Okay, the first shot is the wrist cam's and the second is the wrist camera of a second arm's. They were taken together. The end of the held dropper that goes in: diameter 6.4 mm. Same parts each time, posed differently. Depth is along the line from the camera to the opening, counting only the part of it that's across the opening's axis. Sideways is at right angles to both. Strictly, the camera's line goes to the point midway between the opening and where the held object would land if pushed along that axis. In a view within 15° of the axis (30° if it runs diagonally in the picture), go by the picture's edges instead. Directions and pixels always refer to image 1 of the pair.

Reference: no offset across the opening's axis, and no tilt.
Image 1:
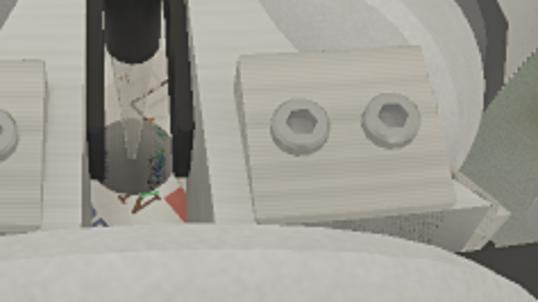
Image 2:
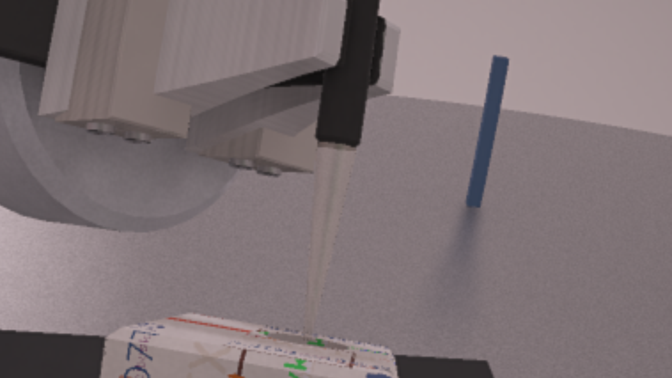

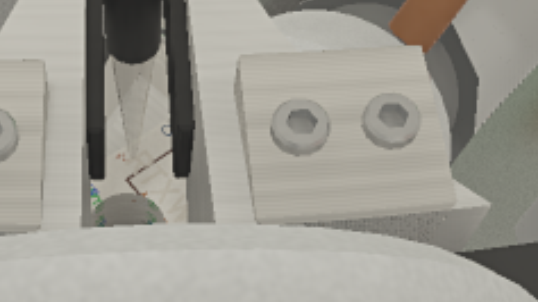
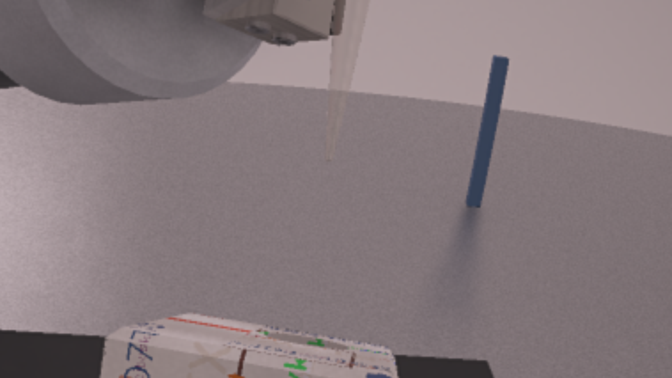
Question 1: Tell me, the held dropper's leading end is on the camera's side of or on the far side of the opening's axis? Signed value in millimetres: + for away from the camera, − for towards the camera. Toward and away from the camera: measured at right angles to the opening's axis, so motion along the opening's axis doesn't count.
-0.4
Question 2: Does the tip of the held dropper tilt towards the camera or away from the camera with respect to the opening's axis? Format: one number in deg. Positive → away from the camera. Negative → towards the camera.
0
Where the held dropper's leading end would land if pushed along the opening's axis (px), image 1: [132, 228]

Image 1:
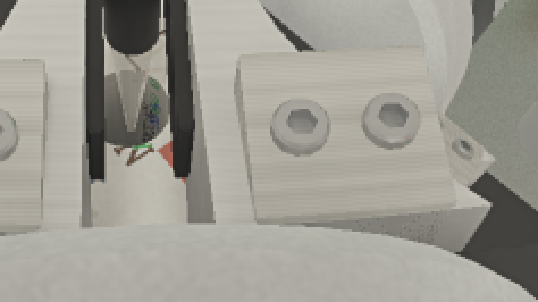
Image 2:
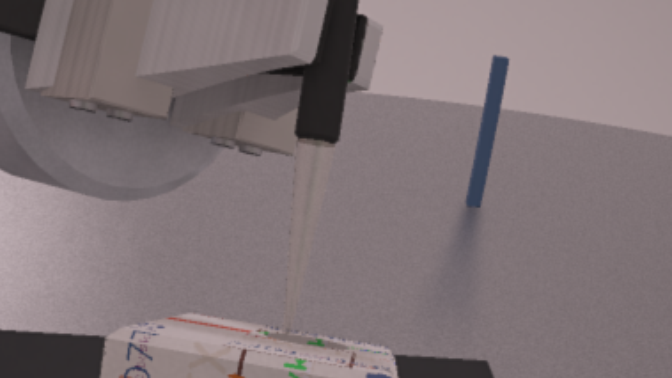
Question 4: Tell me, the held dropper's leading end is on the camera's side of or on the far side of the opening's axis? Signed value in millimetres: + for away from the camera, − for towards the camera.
-3.9
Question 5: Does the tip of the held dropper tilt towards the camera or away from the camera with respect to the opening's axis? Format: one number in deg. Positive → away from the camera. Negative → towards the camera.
0
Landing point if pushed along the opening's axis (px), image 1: [131, 129]

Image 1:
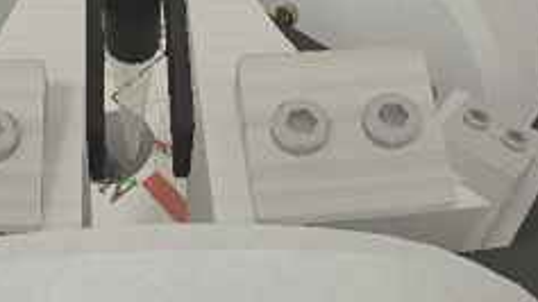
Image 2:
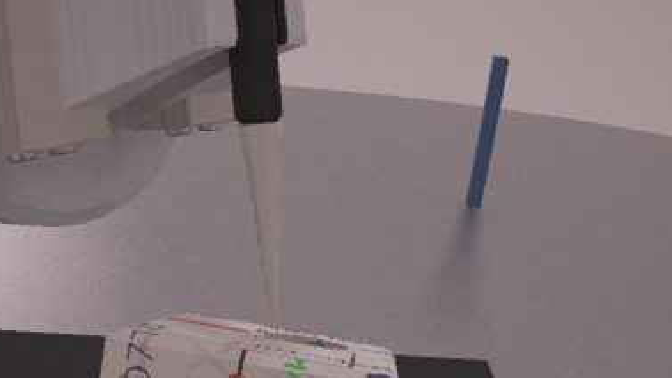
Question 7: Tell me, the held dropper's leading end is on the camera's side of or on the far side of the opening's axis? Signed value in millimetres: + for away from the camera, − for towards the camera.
-5.1
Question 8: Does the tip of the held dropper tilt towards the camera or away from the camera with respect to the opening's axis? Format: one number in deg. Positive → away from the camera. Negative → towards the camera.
10
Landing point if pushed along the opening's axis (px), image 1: [136, 162]

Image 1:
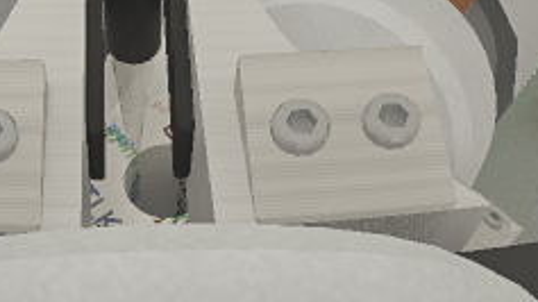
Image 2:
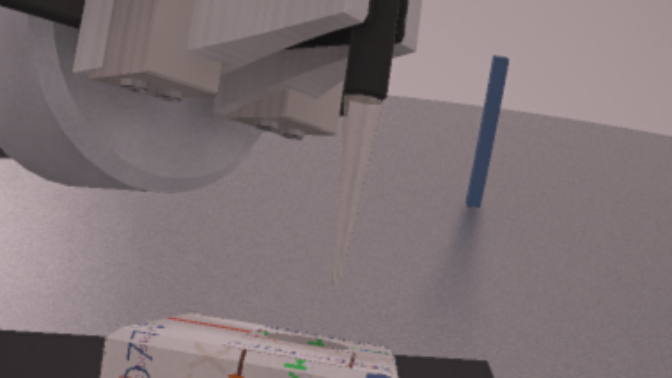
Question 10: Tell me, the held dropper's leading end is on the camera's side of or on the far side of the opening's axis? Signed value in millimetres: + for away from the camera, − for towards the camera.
-0.4
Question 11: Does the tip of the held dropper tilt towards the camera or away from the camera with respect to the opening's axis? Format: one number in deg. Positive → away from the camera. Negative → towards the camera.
0
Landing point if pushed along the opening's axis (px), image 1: [134, 182]

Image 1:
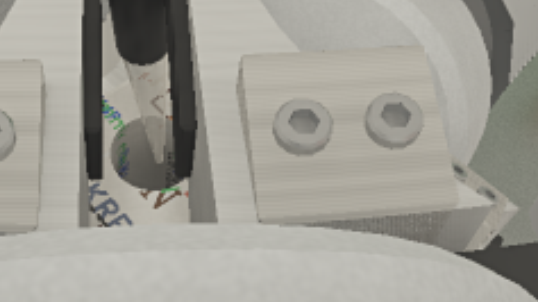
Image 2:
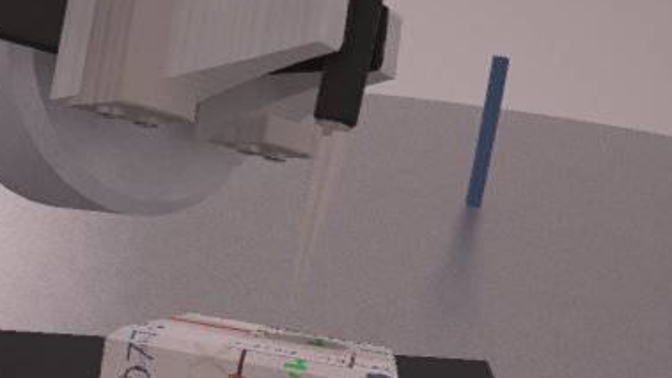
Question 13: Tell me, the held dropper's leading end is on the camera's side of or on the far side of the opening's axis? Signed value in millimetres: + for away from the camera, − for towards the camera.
-3.4
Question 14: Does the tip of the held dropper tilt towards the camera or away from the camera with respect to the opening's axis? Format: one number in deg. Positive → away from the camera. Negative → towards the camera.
-1
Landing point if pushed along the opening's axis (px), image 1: [158, 171]
